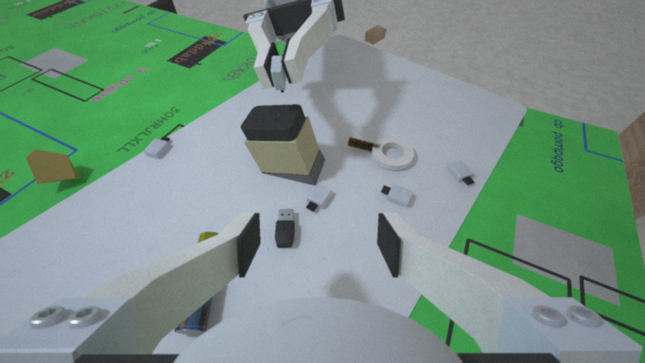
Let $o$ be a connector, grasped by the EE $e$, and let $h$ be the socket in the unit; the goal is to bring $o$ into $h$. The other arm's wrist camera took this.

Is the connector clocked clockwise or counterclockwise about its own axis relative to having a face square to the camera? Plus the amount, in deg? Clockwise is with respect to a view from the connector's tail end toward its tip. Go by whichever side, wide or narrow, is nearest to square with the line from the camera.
Unclear from this view: probably between 41° clockwise and 1° clockwise. A closer look or another angle would help.
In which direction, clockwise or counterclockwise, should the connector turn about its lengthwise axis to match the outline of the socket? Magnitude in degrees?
Unclear from this view: probably between 45° clockwise and 5° clockwise. A closer look or another angle would help.
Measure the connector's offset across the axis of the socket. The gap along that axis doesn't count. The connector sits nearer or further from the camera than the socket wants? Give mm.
Further, 3.4 mm.
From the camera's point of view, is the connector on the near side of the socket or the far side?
The far side.
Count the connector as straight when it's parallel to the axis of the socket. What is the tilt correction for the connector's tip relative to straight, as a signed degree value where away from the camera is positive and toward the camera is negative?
-23°
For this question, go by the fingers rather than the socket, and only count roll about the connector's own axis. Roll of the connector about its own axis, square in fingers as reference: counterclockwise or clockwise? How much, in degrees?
Can't tell exactly from this view: probably between 29° clockwise and 12° counterclockwise. A closer look or another angle would help.
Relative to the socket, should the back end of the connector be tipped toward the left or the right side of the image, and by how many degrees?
Toward the left side, 4 degrees
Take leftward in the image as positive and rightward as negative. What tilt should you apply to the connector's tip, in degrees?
-4°
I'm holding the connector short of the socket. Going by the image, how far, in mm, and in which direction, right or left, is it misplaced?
11.3 mm, right
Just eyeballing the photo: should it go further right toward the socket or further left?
It should go further left.
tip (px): (282, 88)
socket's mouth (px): (278, 117)
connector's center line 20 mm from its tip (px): (277, 69)
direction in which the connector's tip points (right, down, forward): [0.04, 0.36, 0.93]
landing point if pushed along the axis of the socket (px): (290, 109)
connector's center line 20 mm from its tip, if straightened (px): (273, 63)
